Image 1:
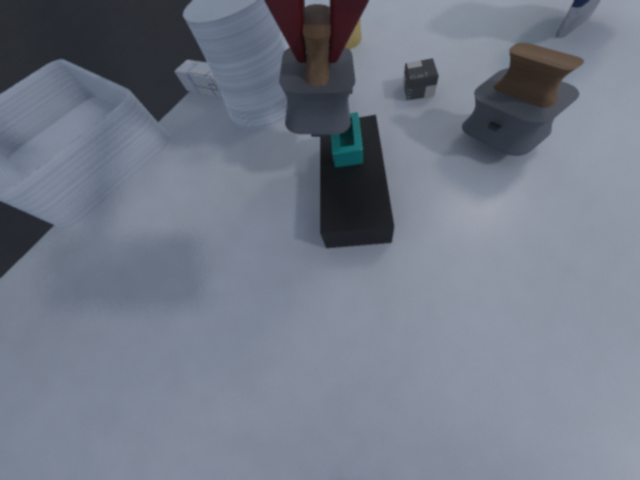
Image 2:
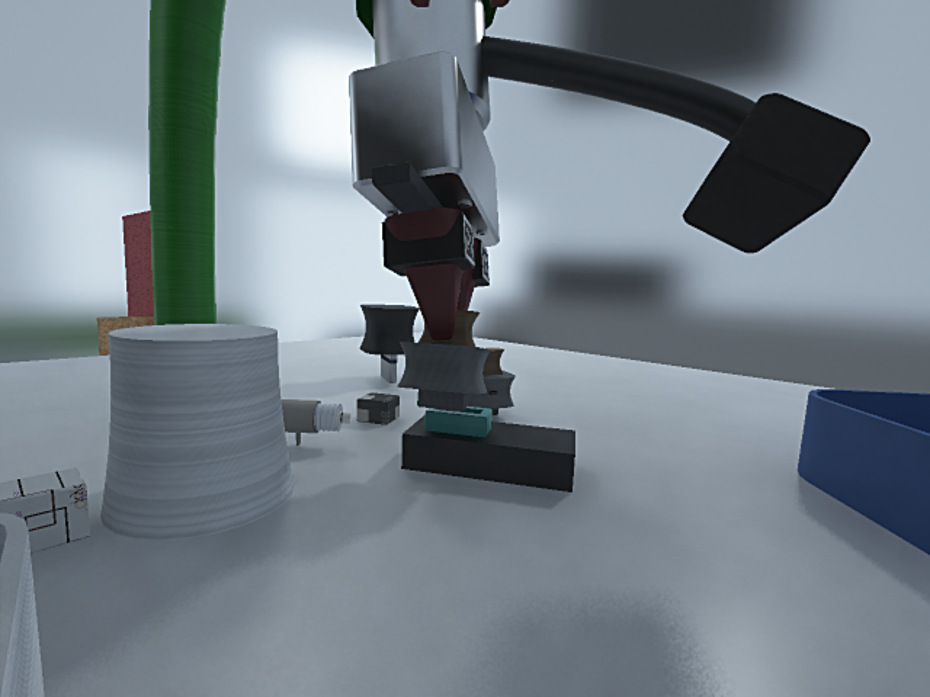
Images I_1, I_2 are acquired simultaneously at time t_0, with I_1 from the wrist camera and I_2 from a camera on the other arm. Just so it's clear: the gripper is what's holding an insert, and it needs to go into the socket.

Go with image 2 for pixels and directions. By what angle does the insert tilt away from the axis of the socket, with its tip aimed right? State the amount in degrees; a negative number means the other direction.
-2
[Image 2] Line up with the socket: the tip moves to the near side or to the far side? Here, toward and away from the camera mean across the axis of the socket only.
far side
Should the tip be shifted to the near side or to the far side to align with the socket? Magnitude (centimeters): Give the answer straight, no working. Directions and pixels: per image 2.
far side, 1.12 cm
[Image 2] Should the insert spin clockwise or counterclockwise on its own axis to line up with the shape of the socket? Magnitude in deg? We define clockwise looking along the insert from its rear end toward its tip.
0 degrees
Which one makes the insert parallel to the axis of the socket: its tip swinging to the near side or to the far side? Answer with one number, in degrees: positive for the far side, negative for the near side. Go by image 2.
11
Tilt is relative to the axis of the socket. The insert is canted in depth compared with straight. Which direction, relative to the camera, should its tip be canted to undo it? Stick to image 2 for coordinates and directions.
Away from the camera
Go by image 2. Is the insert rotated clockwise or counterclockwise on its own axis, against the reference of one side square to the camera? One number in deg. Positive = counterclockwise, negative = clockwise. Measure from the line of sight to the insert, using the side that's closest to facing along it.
-15
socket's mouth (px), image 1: (345, 131)
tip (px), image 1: (317, 124)
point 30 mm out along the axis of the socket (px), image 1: (337, 61)
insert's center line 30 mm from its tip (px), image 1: (317, 51)
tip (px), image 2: (441, 408)
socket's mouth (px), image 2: (459, 409)
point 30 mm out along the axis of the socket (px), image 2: (462, 339)
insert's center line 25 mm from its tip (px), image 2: (446, 345)
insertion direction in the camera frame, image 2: [-0.04, 0.99, 0.14]
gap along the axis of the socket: 0.33 cm
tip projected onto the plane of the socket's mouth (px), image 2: (441, 416)
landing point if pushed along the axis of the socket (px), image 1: (319, 130)
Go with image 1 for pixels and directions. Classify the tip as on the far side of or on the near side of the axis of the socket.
far side
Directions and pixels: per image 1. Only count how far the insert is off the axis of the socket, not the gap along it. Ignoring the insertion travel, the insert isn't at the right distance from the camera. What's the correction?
Bring it closer to the camera.
